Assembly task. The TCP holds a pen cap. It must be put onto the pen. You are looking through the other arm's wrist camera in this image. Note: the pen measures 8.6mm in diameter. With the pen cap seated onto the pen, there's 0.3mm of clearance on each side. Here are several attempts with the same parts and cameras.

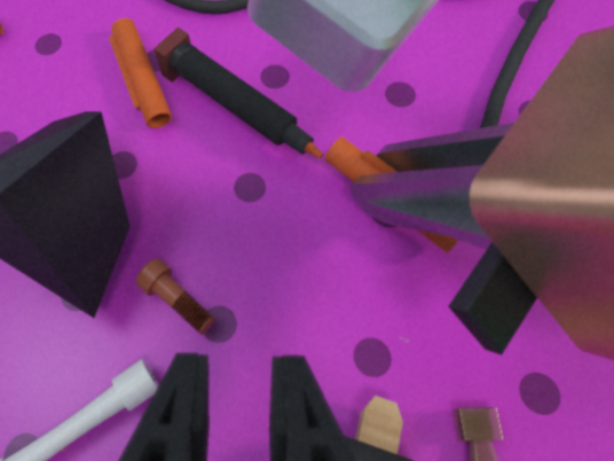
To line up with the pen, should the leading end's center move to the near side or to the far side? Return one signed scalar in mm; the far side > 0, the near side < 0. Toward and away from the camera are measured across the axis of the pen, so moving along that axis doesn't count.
0.0
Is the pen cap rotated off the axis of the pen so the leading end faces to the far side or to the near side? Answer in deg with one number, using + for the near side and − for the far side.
2
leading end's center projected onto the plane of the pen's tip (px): [329, 145]

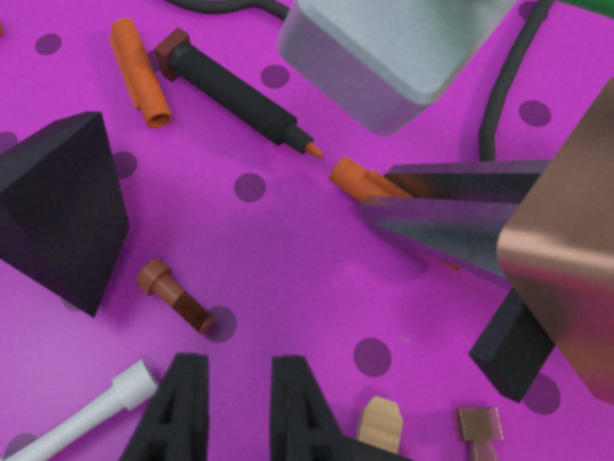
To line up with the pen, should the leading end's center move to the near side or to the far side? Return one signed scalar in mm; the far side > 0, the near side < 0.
-0.1
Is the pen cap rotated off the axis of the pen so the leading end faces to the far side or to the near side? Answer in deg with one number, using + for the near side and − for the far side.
0
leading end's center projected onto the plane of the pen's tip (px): [321, 156]

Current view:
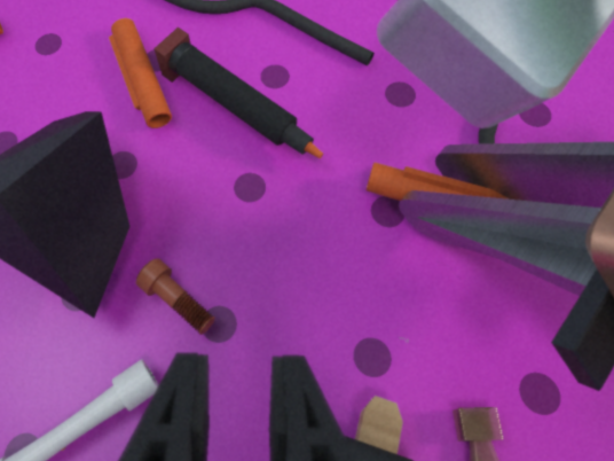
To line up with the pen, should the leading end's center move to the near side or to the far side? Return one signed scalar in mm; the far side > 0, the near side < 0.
-1.7
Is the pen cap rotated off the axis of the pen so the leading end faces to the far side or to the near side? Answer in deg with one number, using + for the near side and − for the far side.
10
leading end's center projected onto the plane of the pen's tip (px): [328, 147]
